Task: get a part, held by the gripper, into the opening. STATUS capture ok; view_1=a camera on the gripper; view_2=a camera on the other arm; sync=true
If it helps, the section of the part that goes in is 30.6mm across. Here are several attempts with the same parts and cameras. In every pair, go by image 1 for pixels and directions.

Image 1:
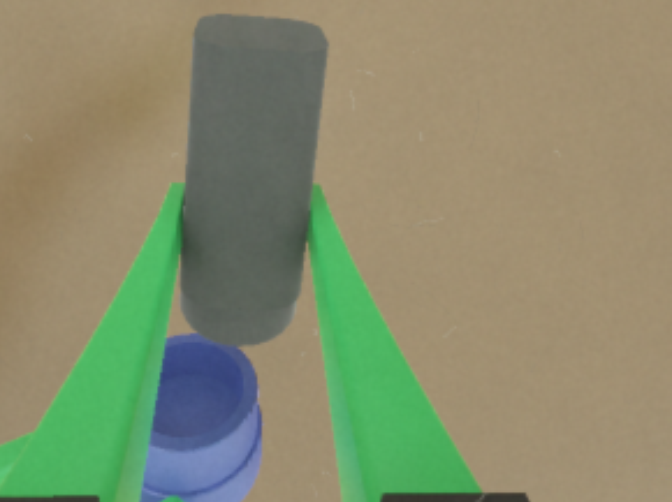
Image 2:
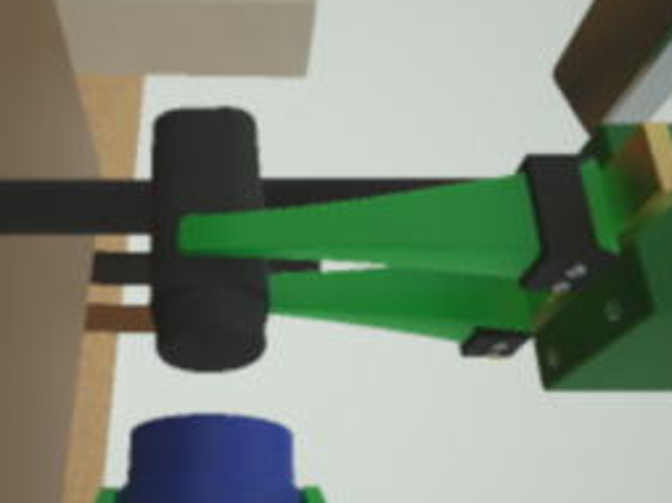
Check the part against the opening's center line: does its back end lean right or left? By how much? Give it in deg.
right, 4°
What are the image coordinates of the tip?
x=237, y=305
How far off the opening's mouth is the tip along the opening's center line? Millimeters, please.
26 mm

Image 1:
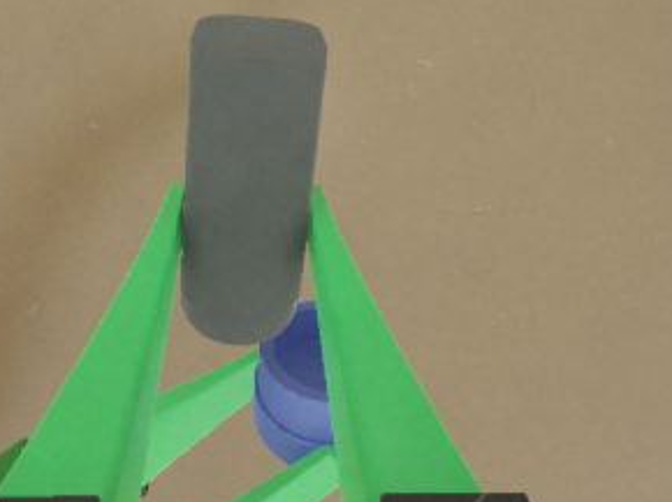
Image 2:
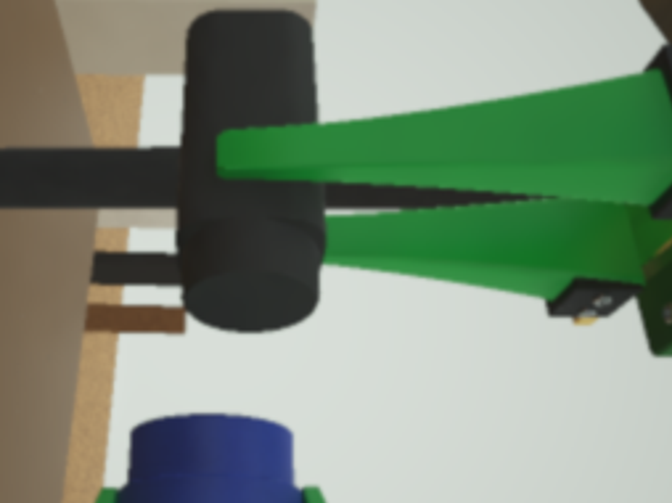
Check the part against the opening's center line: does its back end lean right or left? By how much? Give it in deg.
right, 3°
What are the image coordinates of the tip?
x=238, y=303
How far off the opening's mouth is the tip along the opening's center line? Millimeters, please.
22 mm

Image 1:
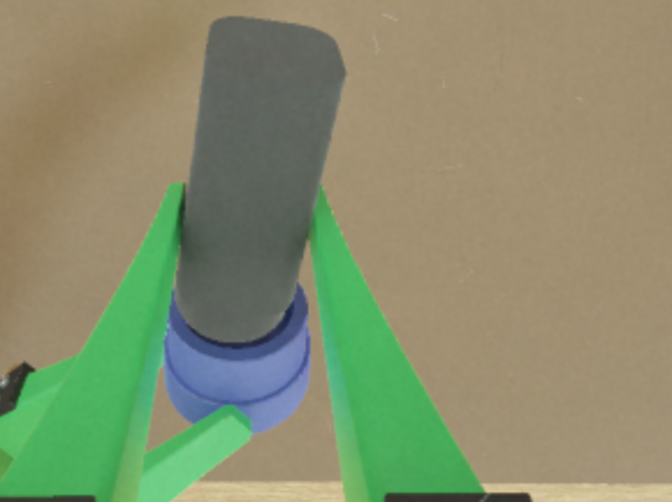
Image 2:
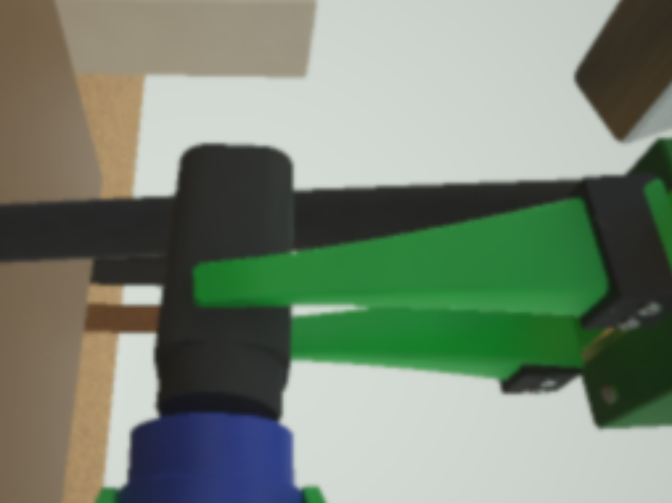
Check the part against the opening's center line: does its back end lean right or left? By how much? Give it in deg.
right, 7°
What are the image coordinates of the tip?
x=230, y=296
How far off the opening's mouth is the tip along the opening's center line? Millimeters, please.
4 mm

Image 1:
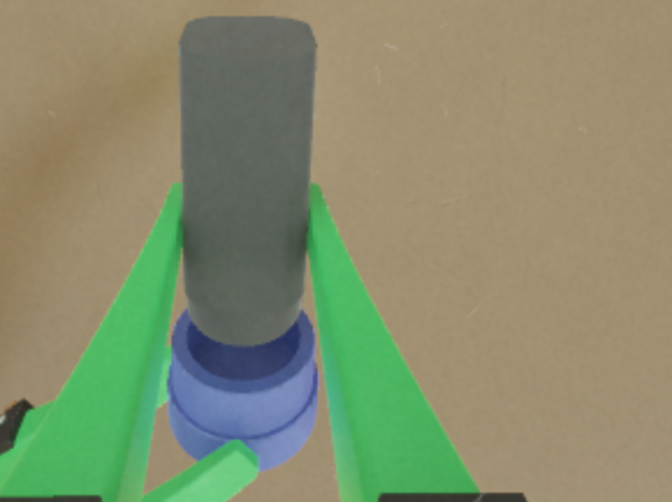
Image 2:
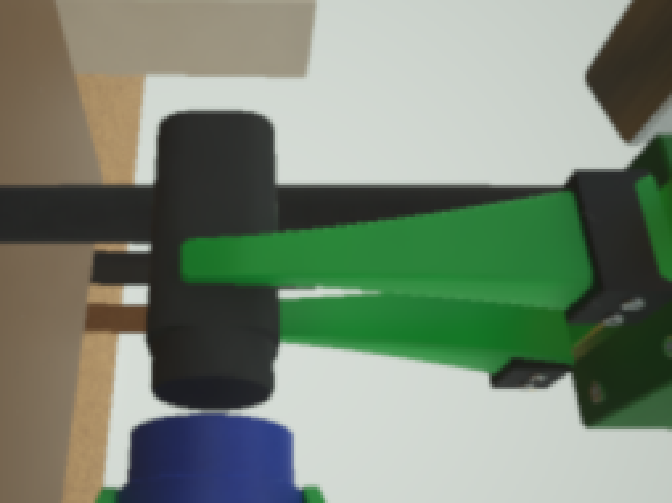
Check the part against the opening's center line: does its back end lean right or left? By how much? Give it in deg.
0°
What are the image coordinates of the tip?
x=244, y=303
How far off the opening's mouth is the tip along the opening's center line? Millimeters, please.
10 mm

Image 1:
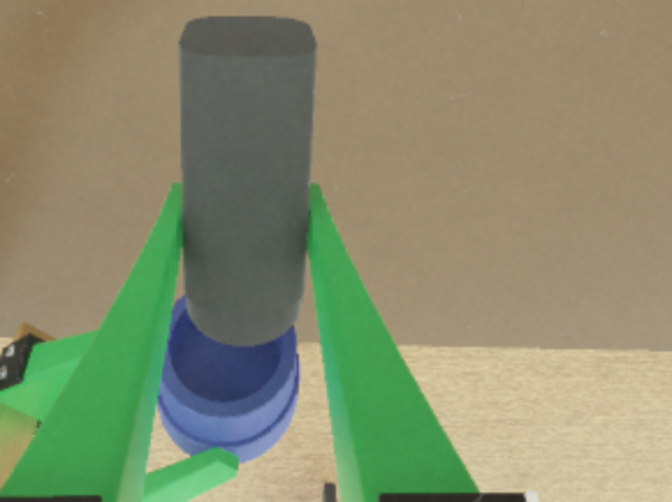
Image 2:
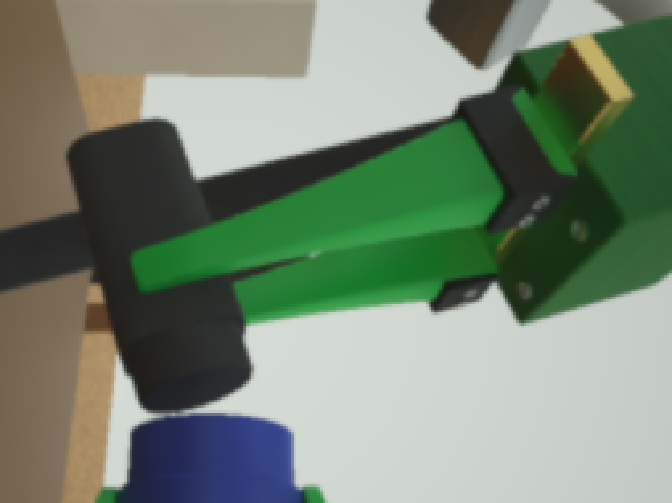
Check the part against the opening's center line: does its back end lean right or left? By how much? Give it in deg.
right, 1°
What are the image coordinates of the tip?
x=244, y=303
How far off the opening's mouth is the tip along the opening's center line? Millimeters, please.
12 mm
